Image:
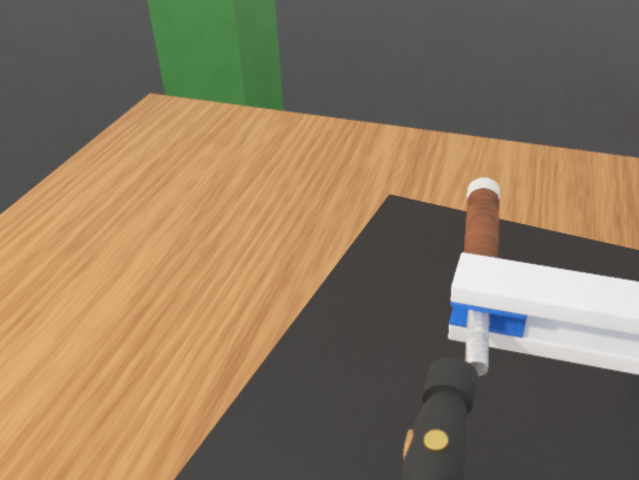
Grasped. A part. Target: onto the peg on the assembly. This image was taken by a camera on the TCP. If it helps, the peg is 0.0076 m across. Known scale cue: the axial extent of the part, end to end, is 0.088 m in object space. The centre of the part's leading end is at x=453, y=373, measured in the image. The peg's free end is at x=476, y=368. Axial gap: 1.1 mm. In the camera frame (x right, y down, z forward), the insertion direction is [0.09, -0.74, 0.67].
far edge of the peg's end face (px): x=475, y=376
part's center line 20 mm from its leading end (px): x=443, y=421
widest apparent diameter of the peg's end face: 23 px
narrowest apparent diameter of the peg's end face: 15 px
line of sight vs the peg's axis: 51 deg
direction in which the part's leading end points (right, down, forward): [0.20, -0.69, 0.69]
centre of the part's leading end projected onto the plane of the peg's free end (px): x=453, y=371
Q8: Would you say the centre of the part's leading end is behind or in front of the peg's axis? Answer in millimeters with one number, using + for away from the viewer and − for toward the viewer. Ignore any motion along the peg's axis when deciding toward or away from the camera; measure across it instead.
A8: 1.8
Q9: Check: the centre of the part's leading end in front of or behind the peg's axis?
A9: behind
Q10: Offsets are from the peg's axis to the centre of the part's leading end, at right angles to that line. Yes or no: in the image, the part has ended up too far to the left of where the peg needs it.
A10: Yes
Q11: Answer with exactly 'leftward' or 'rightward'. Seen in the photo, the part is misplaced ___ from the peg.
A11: leftward
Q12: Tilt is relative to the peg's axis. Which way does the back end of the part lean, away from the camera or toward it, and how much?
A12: Toward the camera, 3 degrees.
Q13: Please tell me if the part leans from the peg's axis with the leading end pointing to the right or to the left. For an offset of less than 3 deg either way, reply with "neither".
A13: right
